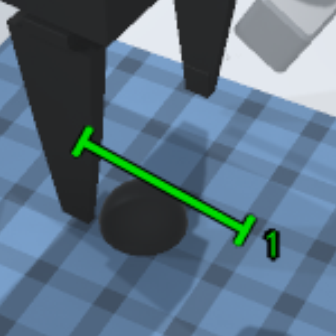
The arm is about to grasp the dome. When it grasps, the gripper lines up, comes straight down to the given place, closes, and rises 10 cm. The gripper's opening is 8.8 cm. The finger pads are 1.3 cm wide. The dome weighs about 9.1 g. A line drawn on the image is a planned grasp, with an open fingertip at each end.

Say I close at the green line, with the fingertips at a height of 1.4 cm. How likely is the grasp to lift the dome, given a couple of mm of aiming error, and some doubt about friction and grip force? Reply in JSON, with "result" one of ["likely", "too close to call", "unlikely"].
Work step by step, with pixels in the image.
Open fingertips: (82, 141) and (244, 230)
Way in: clear.
The fingers overlap it by 0.4 cm from their tips.
They meet a corner or a slope.
That's too steep for friction to hold.
Answer: {"result": "unlikely"}
